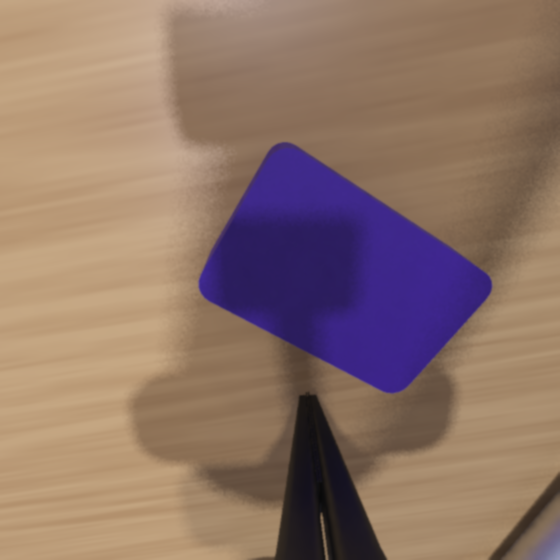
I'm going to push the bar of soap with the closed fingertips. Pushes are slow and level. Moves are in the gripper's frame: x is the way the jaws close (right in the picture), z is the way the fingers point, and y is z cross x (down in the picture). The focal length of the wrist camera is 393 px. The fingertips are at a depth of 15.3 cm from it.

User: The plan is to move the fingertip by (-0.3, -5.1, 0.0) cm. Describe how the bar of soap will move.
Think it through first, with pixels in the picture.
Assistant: The push goes from (307, 406) to (296, 288).
In the picture, it goes mostly up.
The center of mass is at (340, 272). Projected to the push's height, it's at (338, 268).
The push's line passes left of the center of mass.
Pushing up, left of the center of mass, turns it clockwise.
Answer: It slides, and turns clockwise by about 20° (seen from above).

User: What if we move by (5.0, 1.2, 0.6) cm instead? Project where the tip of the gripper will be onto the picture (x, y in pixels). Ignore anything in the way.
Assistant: (425, 415)

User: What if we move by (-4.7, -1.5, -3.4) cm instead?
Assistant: (158, 451)

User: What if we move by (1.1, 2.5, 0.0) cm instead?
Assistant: (333, 452)
